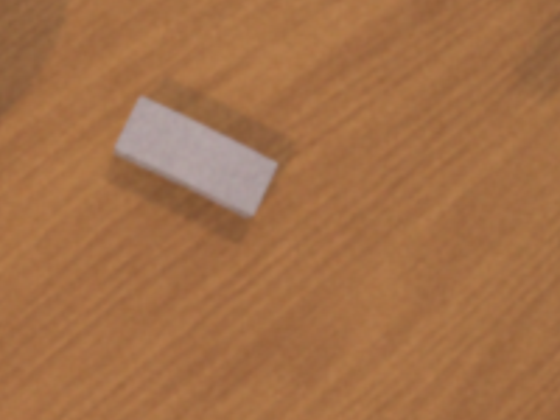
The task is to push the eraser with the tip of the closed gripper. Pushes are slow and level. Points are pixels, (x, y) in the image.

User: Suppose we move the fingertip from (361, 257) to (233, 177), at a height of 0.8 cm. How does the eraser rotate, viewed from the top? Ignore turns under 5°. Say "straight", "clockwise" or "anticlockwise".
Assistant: straight
